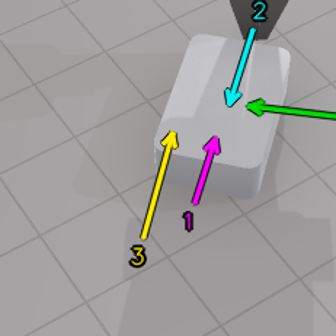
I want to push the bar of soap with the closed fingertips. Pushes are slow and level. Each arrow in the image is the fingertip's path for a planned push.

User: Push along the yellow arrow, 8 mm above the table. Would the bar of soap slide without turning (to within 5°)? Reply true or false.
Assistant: false
